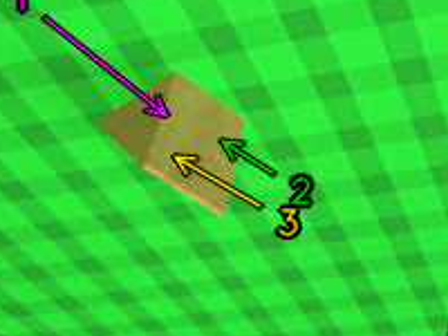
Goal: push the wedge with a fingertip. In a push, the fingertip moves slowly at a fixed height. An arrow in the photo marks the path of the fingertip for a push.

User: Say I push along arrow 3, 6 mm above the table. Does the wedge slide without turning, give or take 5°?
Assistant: No
